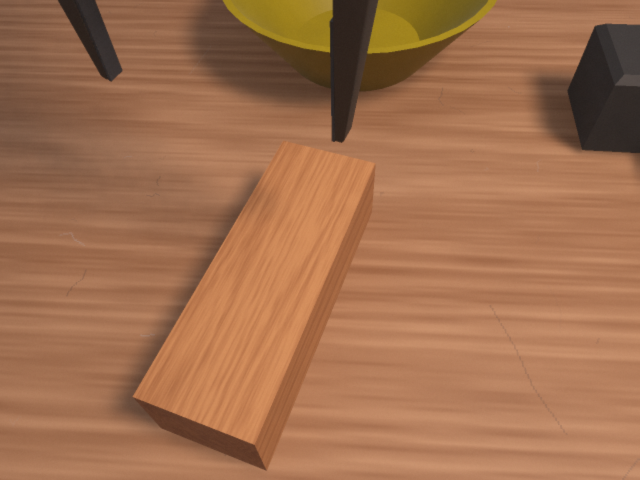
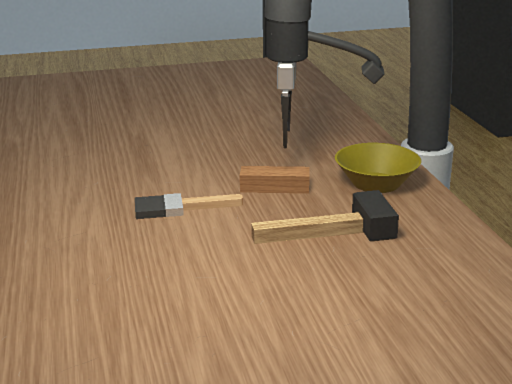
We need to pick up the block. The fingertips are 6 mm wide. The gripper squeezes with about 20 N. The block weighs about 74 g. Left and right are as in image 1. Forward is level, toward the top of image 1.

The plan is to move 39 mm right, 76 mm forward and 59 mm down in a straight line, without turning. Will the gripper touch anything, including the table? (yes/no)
yes
